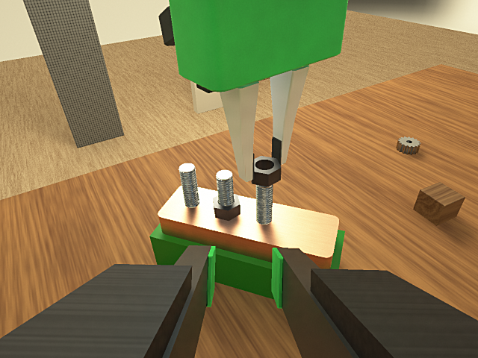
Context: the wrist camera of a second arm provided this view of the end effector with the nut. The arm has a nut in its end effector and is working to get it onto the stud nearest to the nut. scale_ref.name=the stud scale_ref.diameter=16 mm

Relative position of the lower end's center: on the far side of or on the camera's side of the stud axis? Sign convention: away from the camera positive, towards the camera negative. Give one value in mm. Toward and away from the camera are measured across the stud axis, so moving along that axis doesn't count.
0
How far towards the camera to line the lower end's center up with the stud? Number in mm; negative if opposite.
0
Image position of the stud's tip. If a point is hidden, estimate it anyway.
(264, 182)
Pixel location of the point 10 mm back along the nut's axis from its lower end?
(264, 168)
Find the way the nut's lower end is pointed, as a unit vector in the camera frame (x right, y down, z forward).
[0.03, 0.81, 0.59]
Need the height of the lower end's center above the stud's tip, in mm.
5 mm
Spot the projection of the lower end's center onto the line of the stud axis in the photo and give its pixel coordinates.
(264, 177)
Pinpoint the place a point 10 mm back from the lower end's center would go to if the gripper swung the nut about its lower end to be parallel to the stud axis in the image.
(264, 168)
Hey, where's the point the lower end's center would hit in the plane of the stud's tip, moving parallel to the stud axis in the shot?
(264, 182)
